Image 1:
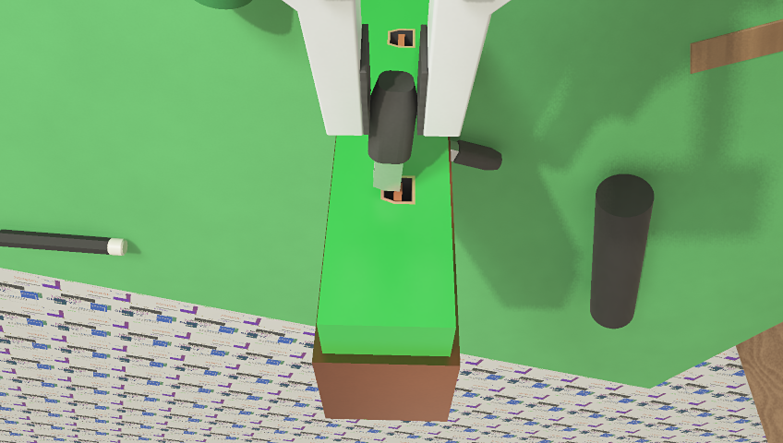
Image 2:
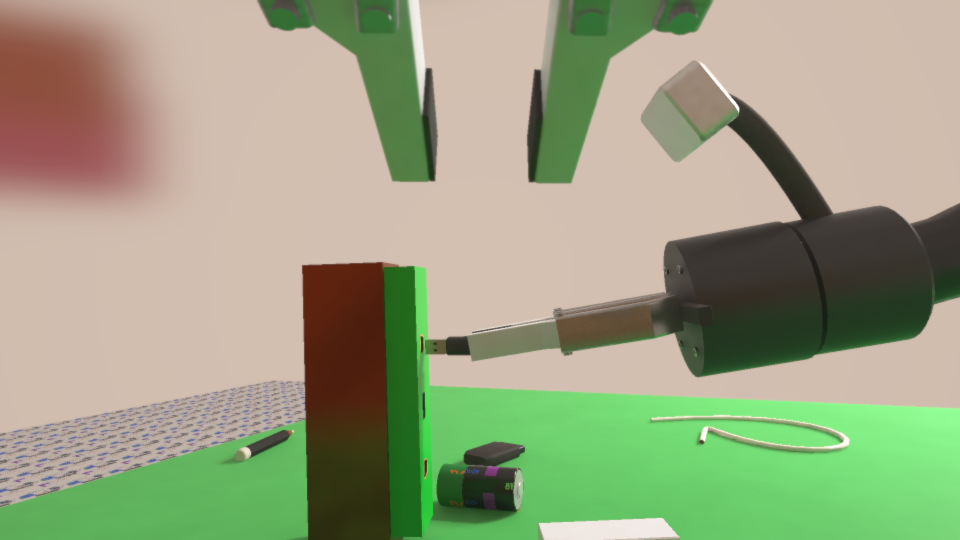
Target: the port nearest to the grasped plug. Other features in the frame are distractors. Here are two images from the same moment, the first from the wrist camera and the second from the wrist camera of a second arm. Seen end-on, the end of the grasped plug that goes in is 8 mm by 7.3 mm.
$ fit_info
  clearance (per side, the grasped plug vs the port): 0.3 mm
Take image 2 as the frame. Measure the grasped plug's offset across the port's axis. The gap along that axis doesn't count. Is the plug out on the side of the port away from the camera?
Yes

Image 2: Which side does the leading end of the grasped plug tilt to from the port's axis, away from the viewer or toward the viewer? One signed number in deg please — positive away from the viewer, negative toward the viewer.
+4

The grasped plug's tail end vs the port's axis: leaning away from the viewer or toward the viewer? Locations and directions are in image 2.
toward

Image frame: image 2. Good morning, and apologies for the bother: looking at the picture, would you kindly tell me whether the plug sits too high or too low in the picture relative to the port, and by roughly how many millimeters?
Too low, by 1.5 mm

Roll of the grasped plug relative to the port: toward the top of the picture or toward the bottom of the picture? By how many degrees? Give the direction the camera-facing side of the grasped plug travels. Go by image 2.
down, 1 degree

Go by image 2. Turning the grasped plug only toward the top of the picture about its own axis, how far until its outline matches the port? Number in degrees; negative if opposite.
+1
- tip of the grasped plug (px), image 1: (386, 180)
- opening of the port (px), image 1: (398, 189)
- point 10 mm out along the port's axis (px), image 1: (398, 165)
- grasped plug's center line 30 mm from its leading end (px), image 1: (394, 98)
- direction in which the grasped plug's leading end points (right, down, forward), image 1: [-0.07, 0.59, 0.81]
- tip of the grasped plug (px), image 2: (426, 346)
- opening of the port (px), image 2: (422, 343)
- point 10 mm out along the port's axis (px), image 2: (440, 343)
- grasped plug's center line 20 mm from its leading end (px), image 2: (462, 345)
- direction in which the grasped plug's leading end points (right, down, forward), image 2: [-0.99, 0.04, 0.16]
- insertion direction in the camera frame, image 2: [-0.99, 0.03, 0.10]
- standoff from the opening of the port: 1.9 mm
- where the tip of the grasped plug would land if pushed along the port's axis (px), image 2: (423, 346)
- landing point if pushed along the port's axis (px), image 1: (386, 184)
